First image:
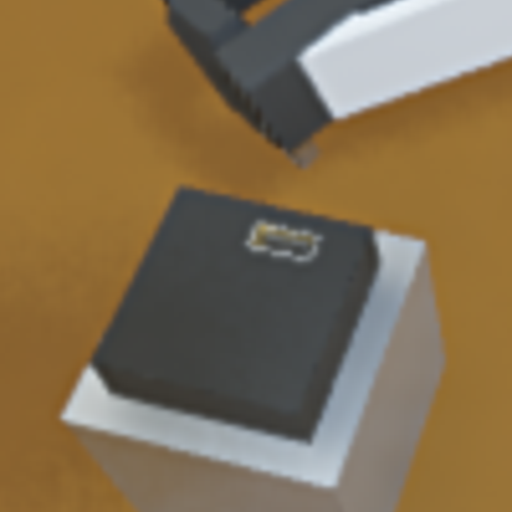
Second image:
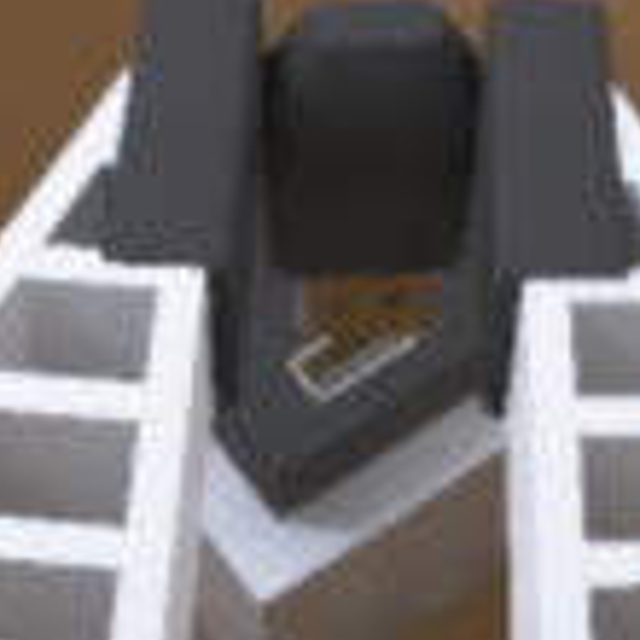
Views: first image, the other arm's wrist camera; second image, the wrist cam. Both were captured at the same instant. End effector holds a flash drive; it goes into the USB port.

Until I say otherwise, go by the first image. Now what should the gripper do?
Tilt the flash drive's upper end 11° right and 3° away from the camera, pivoting on its lower end. Twist it 30° counterclockwise, as seen from its upper end. Move the flash drive 7.2 mm left and 3.1 mm toward the camera. Then slide it straight in.
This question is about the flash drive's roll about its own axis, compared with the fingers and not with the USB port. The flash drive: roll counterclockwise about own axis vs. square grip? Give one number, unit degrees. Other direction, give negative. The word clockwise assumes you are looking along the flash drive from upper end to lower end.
8
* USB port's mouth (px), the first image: [283, 241]
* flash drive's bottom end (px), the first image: [292, 144]
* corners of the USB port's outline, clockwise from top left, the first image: [258, 225], [317, 238], [309, 258], [249, 245]
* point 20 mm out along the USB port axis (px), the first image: [262, 180]
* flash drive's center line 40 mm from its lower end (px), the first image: [200, 9]
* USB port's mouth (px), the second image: [354, 350]
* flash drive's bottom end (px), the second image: [363, 320]
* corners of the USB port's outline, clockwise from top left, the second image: [293, 363], [386, 305], [413, 337], [320, 396]
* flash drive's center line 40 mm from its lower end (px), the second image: [373, 27]
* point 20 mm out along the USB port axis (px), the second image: [356, 267]
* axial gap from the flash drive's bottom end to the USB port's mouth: 23.7 mm
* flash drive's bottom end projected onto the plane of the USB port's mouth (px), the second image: [359, 414]
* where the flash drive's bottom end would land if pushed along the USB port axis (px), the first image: [315, 218]
